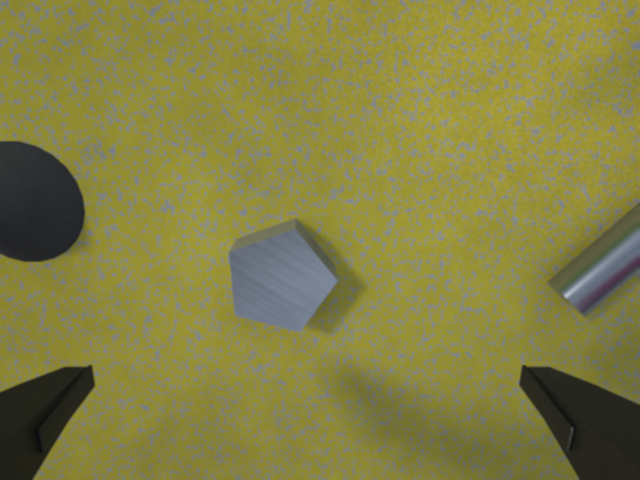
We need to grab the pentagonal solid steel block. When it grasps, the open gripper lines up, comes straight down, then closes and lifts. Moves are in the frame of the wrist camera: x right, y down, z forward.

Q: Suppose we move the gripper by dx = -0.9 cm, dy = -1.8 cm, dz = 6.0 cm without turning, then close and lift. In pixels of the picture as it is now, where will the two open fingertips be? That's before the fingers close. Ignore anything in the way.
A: [153, 272] and [418, 273]

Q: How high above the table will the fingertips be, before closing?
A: 0.9 cm

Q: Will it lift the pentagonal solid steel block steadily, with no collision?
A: Yes

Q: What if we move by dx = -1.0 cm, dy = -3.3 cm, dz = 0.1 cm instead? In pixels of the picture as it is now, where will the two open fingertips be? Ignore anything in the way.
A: [48, 220] and [471, 223]

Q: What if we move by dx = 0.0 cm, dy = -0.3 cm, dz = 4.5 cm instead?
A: [166, 321] and [457, 321]
